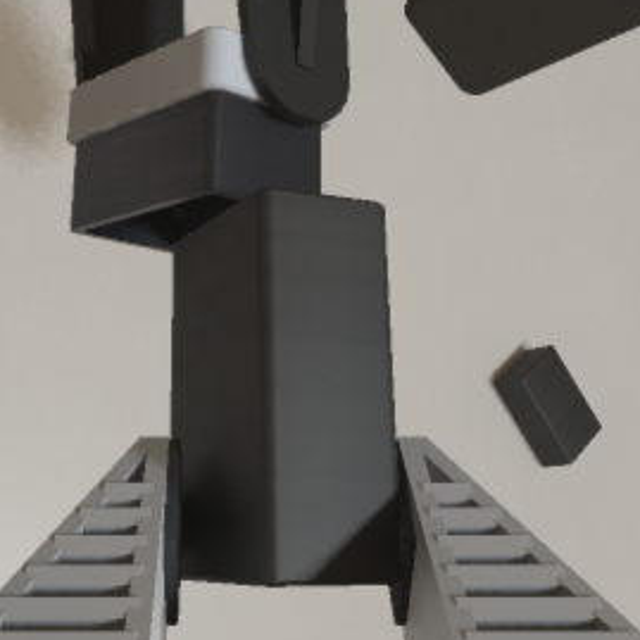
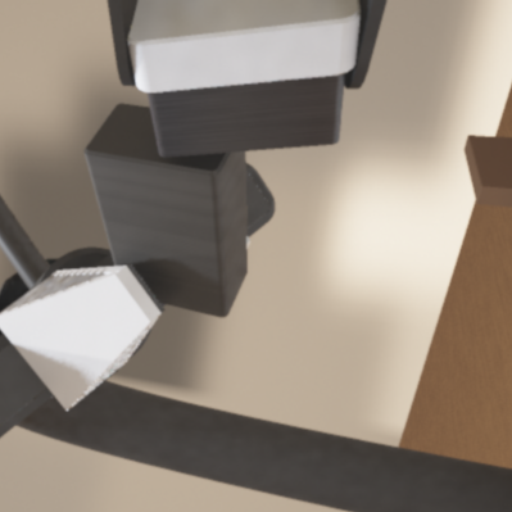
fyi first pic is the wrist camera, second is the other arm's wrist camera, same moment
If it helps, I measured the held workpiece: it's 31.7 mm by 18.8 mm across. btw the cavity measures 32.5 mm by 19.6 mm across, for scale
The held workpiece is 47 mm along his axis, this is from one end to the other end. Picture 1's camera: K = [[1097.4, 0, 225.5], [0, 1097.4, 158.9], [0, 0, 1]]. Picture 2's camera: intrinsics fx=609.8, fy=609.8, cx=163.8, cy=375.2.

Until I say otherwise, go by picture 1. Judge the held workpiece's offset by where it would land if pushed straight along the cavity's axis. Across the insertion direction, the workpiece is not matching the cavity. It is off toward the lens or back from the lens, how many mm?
Toward the lens, 14 mm.

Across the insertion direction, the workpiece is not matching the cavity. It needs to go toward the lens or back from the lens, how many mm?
Back from the lens, 14 mm.

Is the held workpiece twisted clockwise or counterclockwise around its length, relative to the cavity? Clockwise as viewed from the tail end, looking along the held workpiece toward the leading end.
counterclockwise

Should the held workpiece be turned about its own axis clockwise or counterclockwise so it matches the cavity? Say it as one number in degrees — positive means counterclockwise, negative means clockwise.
-17

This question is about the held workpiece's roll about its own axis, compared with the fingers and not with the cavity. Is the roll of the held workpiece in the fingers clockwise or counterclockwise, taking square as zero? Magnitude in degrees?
24° clockwise

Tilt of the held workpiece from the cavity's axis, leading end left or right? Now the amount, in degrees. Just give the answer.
1° left

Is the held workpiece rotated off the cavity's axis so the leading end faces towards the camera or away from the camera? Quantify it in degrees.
2° away

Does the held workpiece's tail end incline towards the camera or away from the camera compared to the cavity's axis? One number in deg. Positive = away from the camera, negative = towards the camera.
-2
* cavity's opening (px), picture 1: (191, 225)
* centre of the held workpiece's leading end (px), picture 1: (272, 223)
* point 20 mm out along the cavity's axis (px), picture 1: (186, 356)
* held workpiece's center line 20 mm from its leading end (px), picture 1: (274, 366)
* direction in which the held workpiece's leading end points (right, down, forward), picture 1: [0.00, -0.94, 0.33]
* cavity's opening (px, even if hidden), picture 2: (248, 116)
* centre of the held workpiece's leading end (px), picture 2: (163, 134)
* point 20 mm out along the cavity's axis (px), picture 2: (252, 193)
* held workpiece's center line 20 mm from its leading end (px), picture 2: (173, 206)
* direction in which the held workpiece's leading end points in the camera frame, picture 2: [-0.12, -0.55, -0.83]
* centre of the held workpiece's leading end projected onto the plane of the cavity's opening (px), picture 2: (161, 123)
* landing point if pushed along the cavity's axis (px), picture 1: (272, 204)

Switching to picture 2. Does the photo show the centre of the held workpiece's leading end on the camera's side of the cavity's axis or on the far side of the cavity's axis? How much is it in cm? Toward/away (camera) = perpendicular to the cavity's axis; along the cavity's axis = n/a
0.3 cm to the far side
